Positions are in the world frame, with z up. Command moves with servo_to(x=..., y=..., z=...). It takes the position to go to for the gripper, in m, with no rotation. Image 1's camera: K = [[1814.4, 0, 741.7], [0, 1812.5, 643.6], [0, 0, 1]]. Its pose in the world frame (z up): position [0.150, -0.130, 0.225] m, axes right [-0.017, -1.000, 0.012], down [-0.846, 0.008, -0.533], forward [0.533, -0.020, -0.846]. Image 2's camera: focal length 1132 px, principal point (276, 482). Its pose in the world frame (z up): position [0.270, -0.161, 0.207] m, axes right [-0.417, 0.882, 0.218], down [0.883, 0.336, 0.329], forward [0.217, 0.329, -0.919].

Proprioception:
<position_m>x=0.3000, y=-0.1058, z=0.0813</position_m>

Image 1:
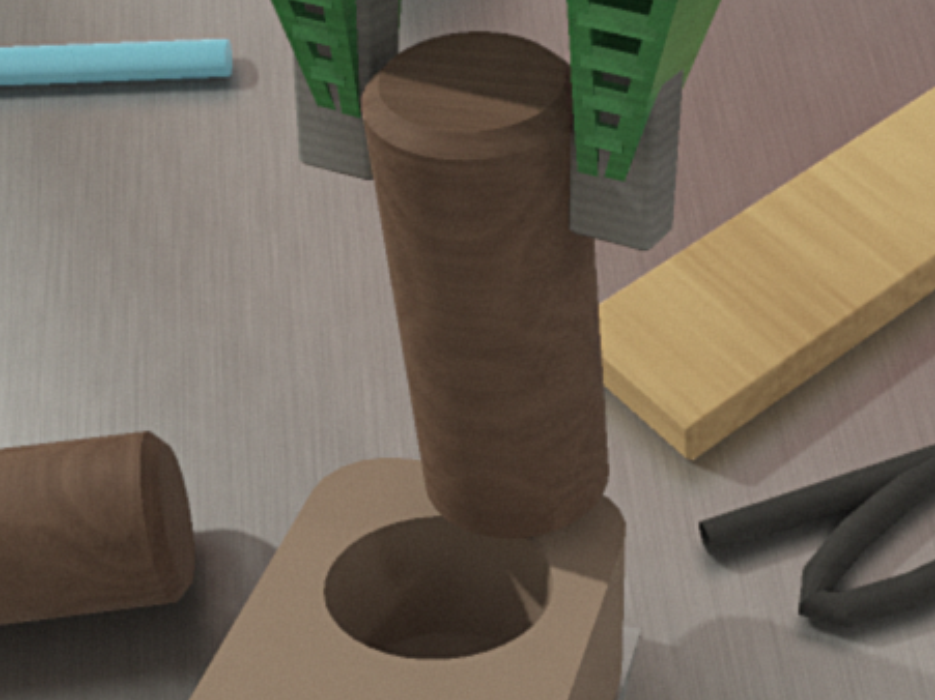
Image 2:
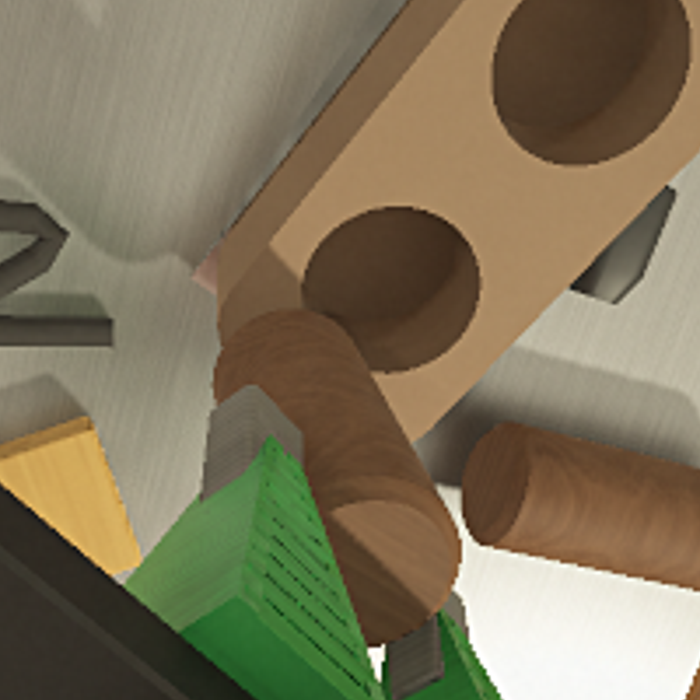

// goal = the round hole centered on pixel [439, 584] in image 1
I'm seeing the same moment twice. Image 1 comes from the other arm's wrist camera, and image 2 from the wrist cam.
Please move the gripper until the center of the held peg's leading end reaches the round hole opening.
servo_to(x=0.2815, y=-0.0975, z=0.0857)
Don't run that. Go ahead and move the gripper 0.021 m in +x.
servo_to(x=0.3210, y=-0.1058, z=0.0813)
